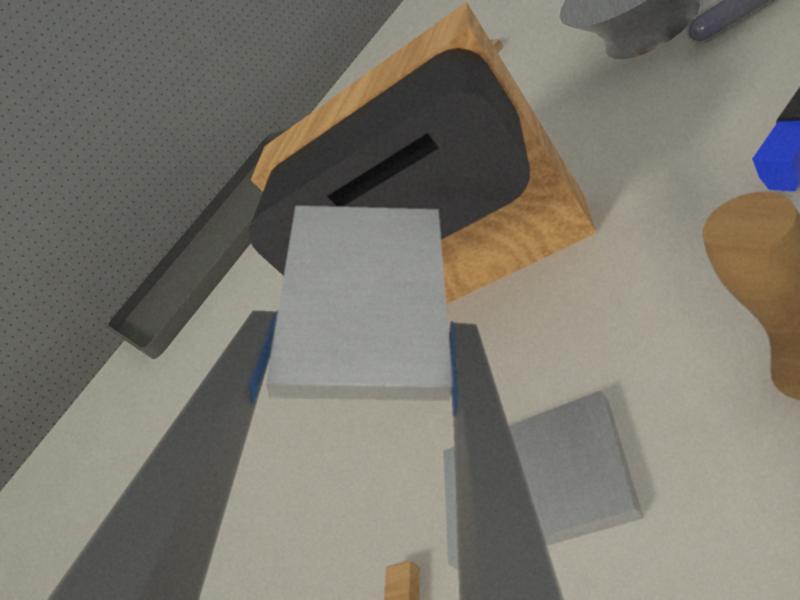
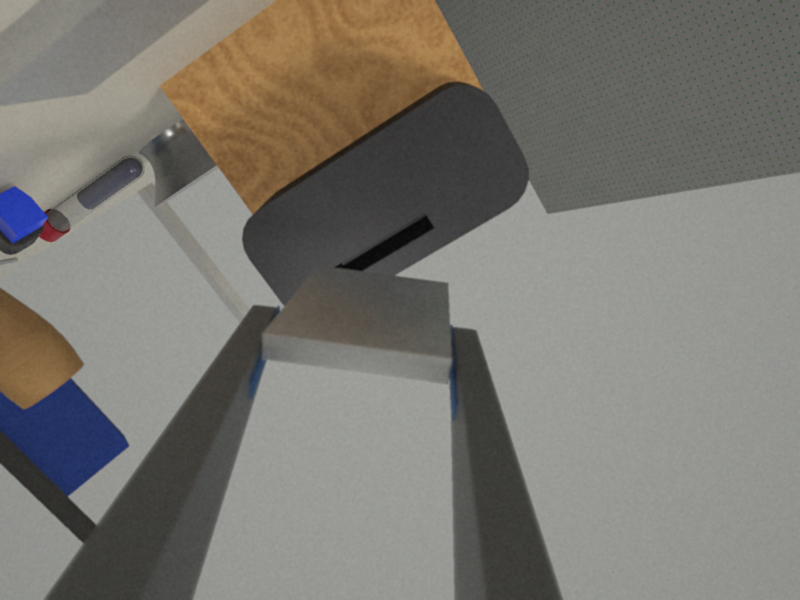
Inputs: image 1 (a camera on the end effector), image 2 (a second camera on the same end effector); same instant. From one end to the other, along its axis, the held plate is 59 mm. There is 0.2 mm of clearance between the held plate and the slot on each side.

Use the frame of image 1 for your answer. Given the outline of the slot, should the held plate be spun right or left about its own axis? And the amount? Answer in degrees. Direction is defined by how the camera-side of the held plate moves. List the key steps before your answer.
Across its leading end, its midline runs from (296, 213) to (437, 217)
Matched to the slot, that would run from (314, 246) to (425, 181)
So it's rolled about 39° right
Answer: left, 39°

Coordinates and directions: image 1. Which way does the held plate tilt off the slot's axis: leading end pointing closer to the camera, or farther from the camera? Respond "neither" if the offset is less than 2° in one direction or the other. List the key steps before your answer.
Leading end at (367, 215)
50 mm back along its center line: (361, 358)
If it were straight, that would be at (348, 347)
The difference has a component of 9.9 px farther from the camera
At about 2.89 px/mm, that's 9.9 / 2.89 = 3.4 mm
Its tail end leans asin(3.4 / 50) = 4° that way, so its leading end points closer to the camera
Answer: closer

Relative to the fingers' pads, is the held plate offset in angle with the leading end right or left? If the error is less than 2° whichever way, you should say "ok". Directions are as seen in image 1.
left

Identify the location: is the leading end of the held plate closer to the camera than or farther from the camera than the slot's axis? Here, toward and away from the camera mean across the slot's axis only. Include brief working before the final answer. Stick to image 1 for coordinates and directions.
Image 1: leading end at (367, 215), slot at (380, 172)
Image 2: leading end at (381, 283), slot at (379, 250)
Let g be the gap along the axis, d the offset away from image 1's camera, and s the offset to the right in image 1
s ≈ -2.3 mm
In image 1 it looks 12.3 mm out along the axis: 0.53 g + 0.85 d + 0.01 s = 12.3
In image 2 it looks 9.7 mm out along the axis: 0.3 g - 0.95 d - 0.05 s = 9.7
Solving: g = 26.2 mm, d = -1.8 mm
Answer: closer

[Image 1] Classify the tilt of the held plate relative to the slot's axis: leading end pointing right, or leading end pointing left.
left

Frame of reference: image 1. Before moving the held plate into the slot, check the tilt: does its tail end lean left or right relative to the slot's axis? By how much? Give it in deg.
right, 4°
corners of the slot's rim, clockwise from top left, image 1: (326, 196), (427, 132), (439, 148), (339, 209)
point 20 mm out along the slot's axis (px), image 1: (376, 209)
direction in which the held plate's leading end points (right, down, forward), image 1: [-0.01, -0.74, 0.67]
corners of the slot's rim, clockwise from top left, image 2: (325, 272), (425, 212), (434, 228), (336, 286)
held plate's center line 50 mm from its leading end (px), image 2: (360, 343)
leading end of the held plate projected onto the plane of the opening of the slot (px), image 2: (385, 257)
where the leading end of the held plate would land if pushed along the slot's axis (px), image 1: (374, 166)

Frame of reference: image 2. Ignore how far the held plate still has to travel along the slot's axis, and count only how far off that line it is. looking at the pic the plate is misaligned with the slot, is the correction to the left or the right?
to the left
